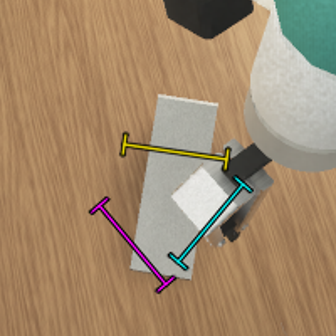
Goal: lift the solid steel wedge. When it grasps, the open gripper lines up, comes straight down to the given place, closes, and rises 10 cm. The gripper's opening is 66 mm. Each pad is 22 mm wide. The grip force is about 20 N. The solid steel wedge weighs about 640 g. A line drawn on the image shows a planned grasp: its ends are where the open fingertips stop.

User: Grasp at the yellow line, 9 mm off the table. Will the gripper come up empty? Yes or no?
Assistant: No
